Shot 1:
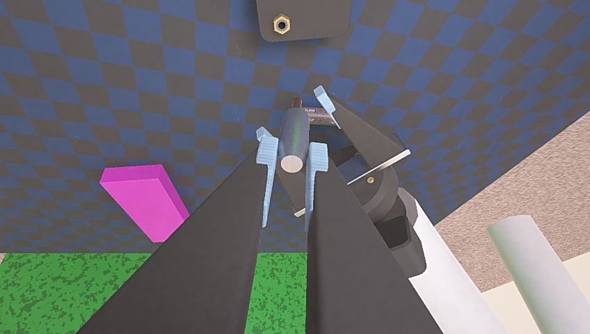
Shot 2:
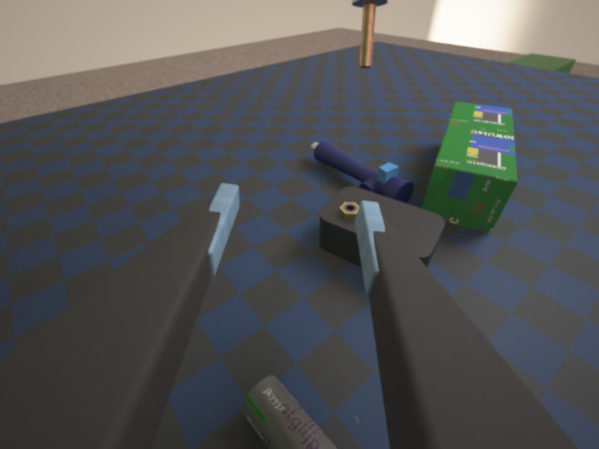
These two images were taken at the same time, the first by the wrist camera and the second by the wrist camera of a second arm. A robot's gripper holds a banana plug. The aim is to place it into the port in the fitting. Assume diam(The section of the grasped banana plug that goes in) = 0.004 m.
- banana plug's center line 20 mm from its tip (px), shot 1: (295, 122)
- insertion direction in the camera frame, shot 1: [-0.11, -0.78, 0.61]
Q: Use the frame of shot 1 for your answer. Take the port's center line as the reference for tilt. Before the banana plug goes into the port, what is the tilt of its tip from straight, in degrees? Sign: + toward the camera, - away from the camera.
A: -15°
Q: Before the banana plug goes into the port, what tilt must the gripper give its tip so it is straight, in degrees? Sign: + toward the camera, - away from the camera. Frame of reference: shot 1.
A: +15°
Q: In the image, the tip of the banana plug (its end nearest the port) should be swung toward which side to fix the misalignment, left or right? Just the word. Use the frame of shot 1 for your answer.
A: left
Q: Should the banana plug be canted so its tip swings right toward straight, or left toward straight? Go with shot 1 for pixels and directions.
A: Left
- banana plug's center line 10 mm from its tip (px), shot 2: (367, 33)
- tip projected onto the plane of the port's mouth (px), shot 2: (349, 214)
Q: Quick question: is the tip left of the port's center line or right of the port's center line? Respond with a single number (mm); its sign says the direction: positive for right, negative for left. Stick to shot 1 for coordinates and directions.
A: 1.4
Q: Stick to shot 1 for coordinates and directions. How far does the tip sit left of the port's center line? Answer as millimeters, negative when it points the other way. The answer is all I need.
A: -1.4
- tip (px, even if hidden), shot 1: (297, 100)
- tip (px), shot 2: (365, 68)
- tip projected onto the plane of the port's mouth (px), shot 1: (285, 32)
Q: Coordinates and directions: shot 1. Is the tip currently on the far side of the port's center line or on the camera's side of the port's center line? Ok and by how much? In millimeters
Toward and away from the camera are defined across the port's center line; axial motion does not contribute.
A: far side, 4.5 mm
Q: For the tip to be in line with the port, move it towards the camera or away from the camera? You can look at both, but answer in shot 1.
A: towards
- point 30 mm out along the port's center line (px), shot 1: (286, 52)
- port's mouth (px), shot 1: (281, 25)
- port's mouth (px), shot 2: (350, 207)
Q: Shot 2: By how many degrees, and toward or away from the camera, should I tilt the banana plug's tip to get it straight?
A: 16 degrees, away from the camera.
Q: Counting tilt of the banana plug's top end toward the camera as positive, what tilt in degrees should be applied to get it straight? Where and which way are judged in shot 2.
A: 16°
